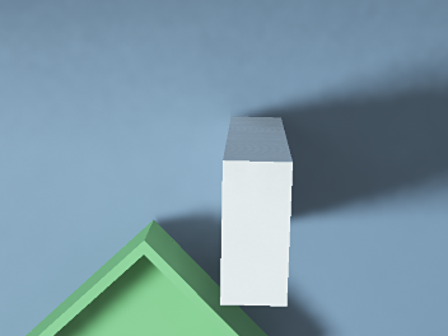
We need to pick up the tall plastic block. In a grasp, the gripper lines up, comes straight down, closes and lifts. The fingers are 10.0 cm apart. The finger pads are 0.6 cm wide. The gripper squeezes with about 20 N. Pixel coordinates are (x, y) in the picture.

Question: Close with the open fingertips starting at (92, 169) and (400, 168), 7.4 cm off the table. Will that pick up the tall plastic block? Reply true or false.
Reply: true
